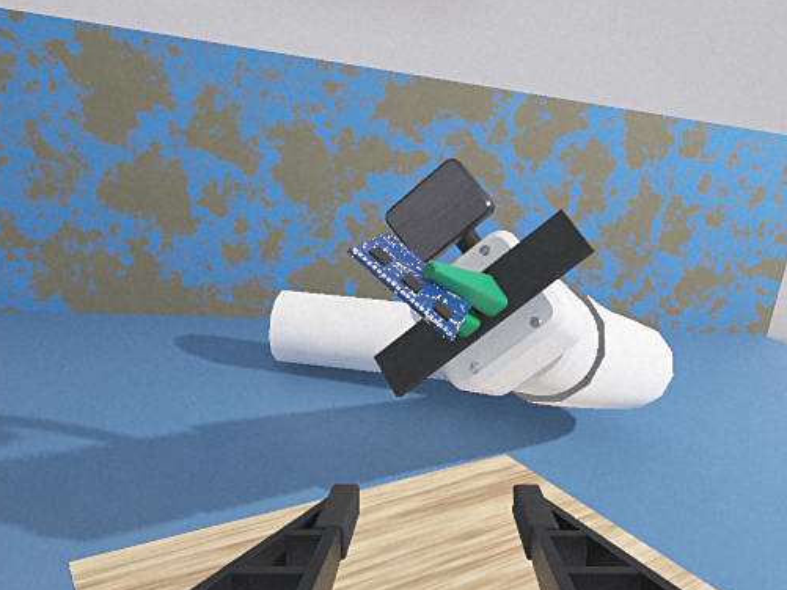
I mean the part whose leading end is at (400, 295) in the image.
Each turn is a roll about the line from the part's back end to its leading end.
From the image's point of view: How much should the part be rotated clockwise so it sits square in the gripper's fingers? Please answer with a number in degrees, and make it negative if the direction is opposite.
10
